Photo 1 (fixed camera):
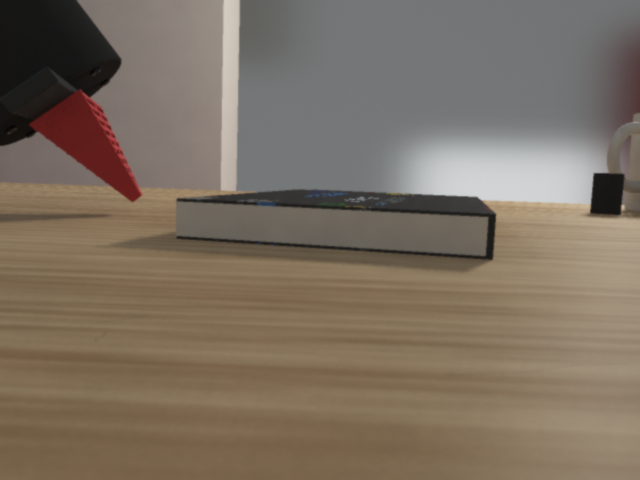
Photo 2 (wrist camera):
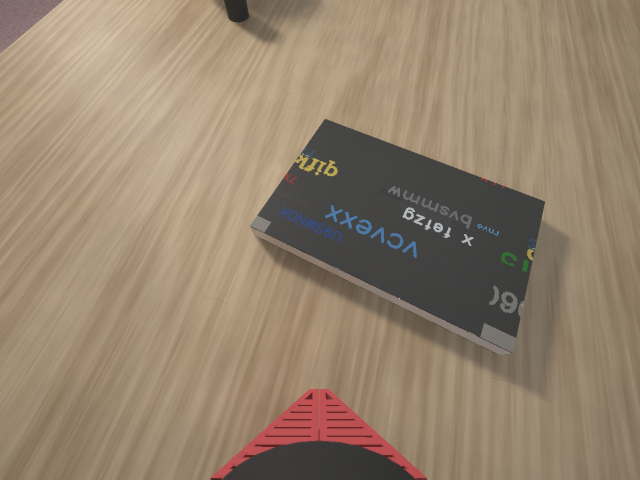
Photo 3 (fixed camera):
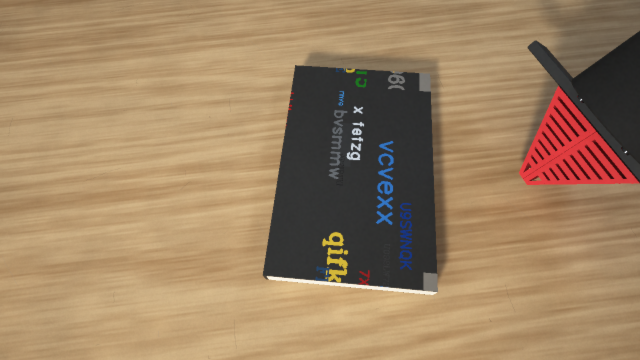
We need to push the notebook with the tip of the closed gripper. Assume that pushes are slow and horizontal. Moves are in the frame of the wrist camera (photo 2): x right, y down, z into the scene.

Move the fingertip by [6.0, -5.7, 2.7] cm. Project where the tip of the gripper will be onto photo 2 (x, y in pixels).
[423, 268]

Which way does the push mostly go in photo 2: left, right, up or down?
up

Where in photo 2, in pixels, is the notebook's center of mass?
[398, 218]

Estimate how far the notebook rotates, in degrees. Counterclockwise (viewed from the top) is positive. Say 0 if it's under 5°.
15
